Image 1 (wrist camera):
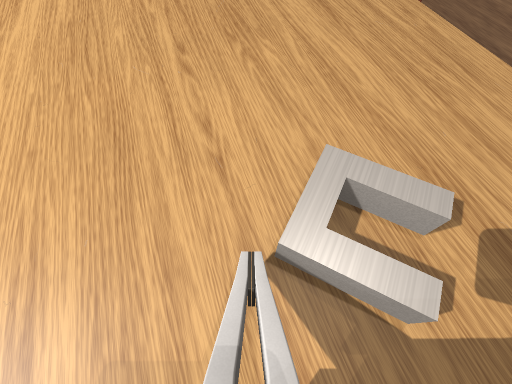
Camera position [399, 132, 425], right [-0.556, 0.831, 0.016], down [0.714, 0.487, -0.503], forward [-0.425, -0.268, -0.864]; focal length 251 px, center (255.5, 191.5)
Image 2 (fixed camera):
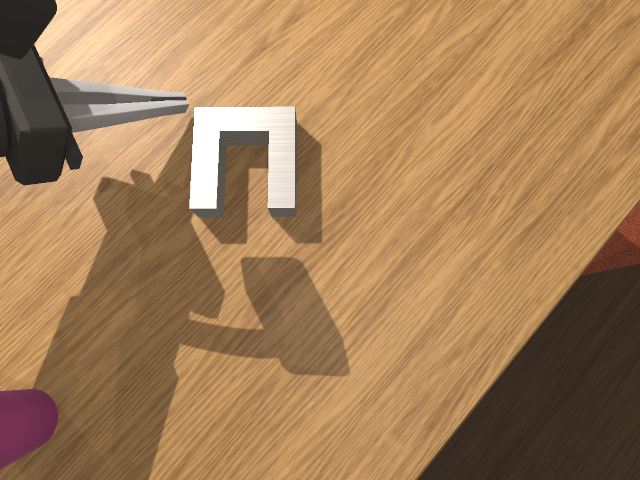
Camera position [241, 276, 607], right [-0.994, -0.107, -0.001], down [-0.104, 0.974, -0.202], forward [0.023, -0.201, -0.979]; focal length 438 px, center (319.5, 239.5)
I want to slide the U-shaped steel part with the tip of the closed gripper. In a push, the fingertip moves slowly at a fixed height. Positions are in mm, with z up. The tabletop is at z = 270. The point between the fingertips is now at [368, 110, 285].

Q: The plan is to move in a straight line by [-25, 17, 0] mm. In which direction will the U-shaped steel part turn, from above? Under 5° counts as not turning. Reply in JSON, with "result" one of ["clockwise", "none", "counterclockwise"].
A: {"result": "none"}
